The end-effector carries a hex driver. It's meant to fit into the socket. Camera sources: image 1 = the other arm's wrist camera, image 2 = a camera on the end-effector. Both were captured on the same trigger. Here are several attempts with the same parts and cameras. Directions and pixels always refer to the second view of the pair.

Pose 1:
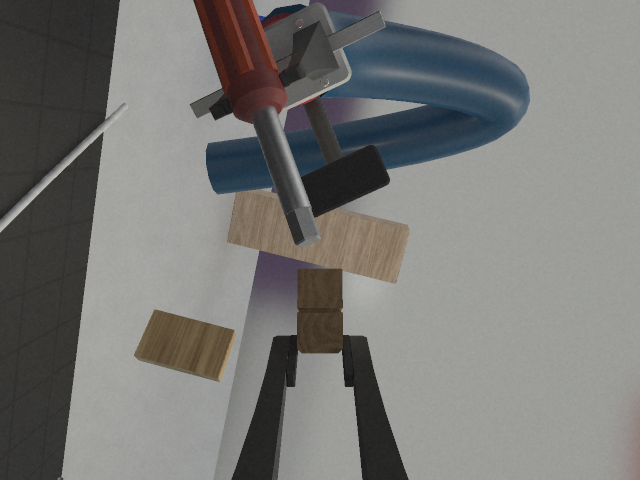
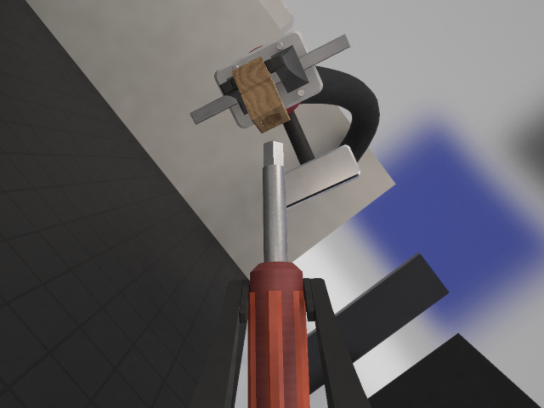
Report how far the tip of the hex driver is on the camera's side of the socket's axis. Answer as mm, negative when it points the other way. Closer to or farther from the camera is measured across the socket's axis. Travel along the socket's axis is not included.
-3

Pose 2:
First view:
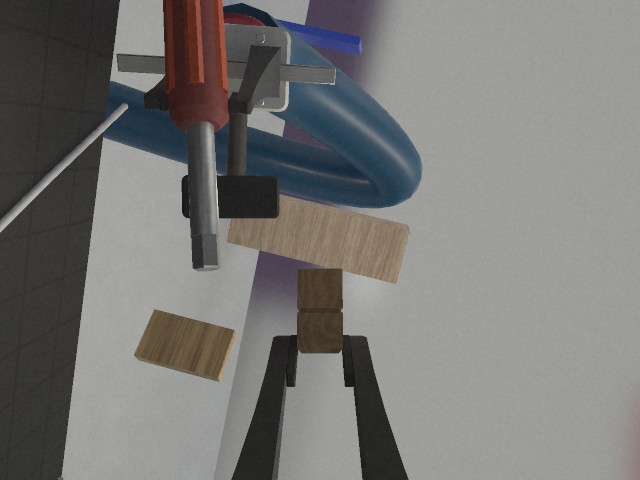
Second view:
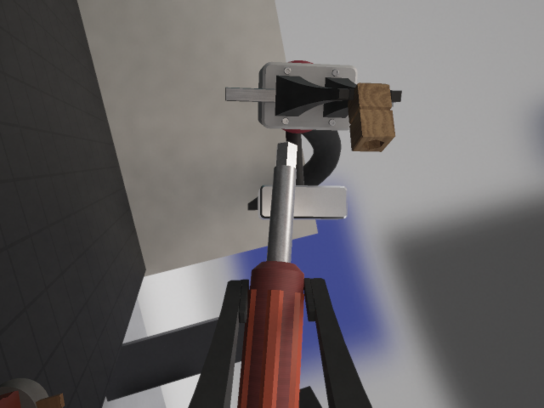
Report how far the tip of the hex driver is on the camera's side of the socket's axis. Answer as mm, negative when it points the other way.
7

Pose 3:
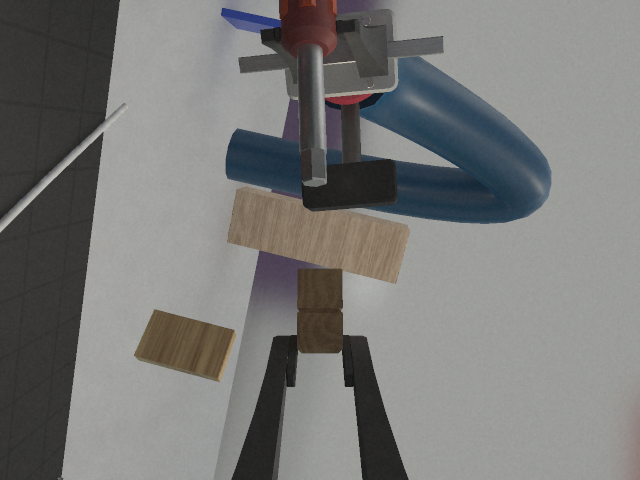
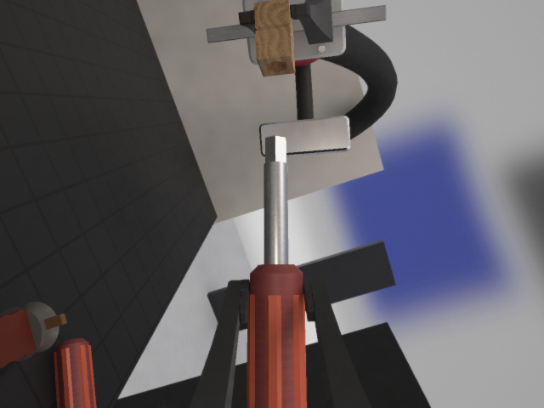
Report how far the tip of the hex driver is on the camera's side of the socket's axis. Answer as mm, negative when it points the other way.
-1

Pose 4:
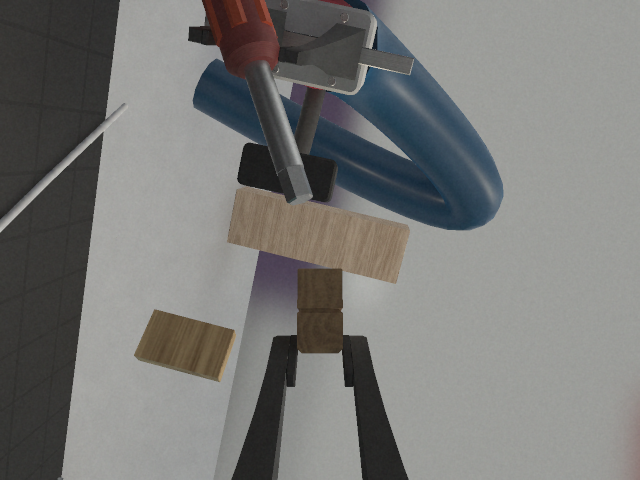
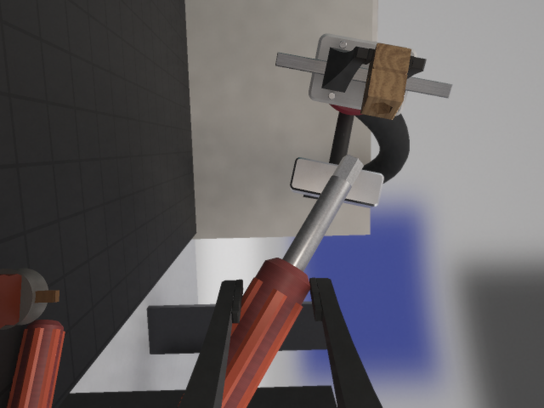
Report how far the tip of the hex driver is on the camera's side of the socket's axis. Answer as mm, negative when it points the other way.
-3
